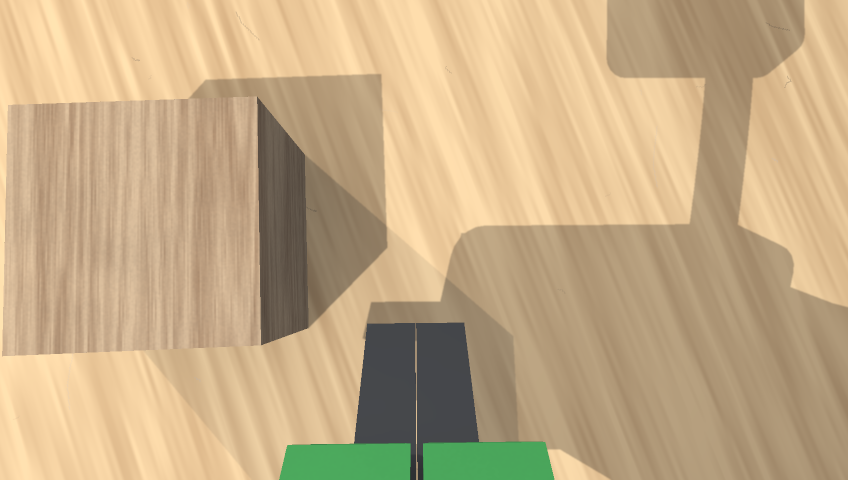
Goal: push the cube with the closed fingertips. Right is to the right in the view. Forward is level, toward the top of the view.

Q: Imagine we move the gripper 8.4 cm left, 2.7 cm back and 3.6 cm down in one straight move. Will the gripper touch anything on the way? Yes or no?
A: No
